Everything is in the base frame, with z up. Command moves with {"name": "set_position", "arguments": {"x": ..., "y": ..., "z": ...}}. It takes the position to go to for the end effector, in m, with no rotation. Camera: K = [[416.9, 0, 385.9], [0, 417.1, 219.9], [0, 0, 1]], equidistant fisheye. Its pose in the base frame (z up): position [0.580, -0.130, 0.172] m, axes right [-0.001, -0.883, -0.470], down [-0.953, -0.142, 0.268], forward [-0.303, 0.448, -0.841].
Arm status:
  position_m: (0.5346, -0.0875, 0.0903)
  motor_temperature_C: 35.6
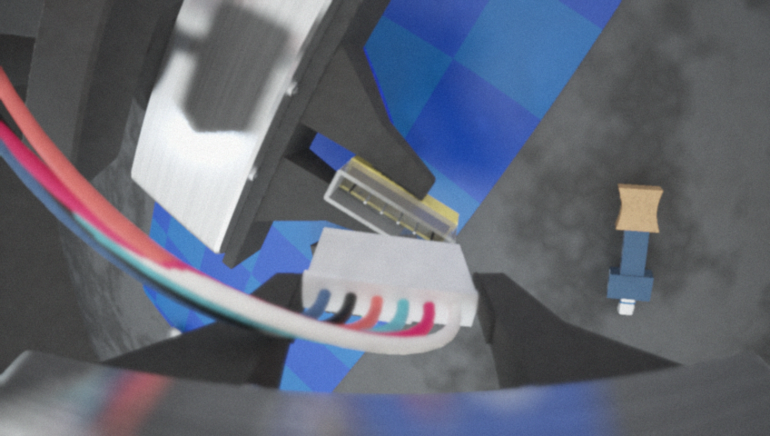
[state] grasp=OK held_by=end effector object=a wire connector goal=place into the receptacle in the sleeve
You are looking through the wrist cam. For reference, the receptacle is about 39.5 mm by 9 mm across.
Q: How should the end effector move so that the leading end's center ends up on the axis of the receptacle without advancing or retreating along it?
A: {"name": "set_position", "arguments": {"x": 0.5390, "y": -0.0851, "z": 0.0914}}

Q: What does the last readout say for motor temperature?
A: 35.6 C

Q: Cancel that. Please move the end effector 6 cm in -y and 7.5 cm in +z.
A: {"name": "set_position", "arguments": {"x": 0.5346, "y": -0.1475, "z": 0.1653}}
